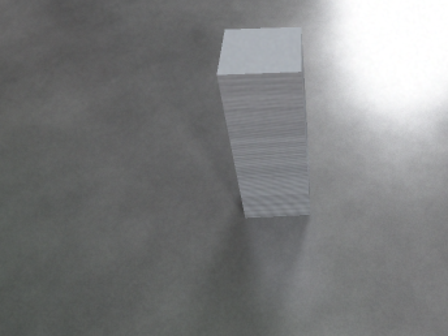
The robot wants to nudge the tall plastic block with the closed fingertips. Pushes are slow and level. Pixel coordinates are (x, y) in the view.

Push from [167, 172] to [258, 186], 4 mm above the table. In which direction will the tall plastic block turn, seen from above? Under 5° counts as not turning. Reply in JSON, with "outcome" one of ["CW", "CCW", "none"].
{"outcome": "none"}
